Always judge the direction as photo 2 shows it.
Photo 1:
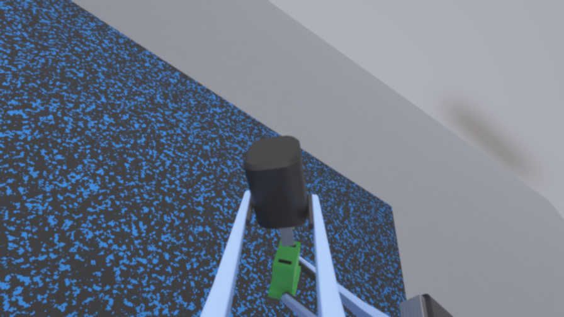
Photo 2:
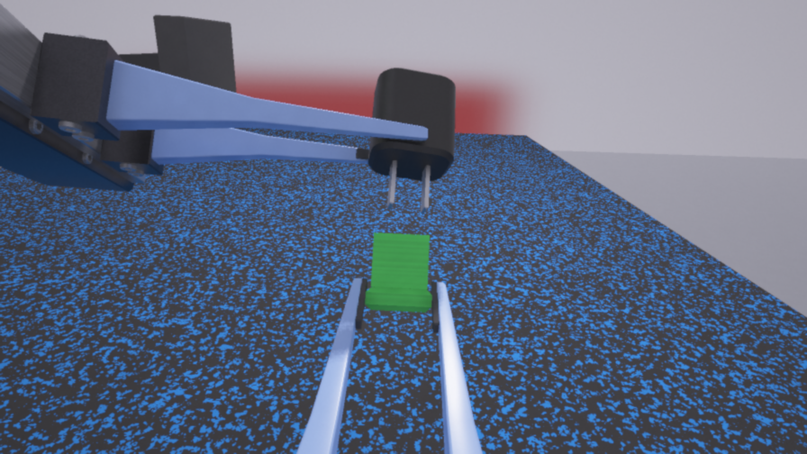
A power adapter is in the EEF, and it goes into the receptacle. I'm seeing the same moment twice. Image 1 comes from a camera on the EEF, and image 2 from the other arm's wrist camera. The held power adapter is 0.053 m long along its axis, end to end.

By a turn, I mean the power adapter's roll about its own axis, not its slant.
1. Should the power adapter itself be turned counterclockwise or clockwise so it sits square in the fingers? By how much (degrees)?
0 deg
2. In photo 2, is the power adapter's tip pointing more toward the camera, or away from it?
Toward
